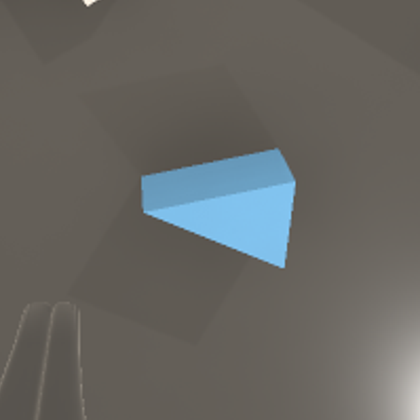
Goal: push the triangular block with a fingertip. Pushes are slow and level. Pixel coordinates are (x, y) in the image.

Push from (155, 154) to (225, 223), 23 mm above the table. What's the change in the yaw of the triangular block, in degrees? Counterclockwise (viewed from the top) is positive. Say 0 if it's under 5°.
47
